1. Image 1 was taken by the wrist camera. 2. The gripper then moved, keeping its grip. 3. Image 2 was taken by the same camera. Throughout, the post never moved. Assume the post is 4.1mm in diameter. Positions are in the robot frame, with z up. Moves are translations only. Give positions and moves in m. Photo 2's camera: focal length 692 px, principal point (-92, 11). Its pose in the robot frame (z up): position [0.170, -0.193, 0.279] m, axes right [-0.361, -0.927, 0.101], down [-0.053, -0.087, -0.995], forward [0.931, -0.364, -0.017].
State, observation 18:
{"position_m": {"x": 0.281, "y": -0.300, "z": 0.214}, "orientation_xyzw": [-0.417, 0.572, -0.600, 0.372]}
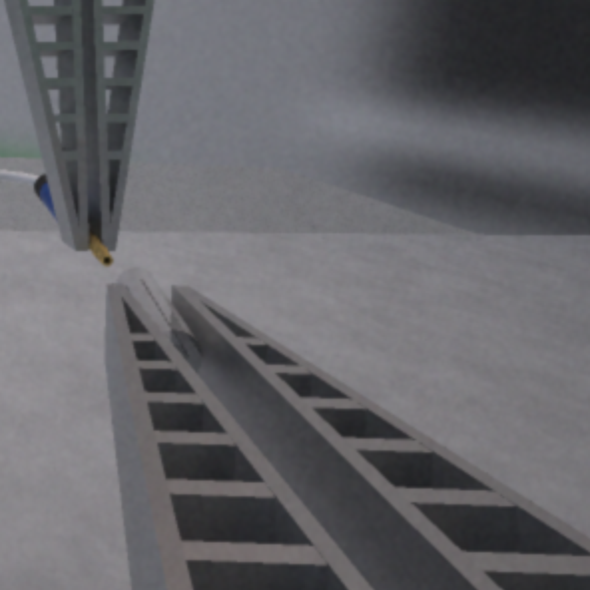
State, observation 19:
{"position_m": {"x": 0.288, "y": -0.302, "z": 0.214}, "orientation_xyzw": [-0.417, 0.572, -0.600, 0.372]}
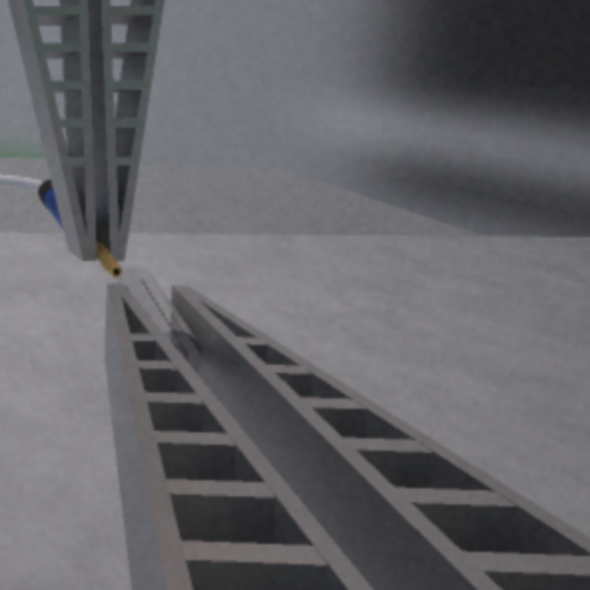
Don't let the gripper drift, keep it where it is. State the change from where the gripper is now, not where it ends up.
{"x": 0.000, "y": 0.000, "z": 0.000}
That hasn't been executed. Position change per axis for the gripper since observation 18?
{"x": 0.007, "y": -0.002, "z": 0.000}
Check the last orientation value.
[-0.417, 0.572, -0.600, 0.372]
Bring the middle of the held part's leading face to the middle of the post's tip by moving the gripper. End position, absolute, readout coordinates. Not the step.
{"x": 0.299, "y": -0.305, "z": 0.213}
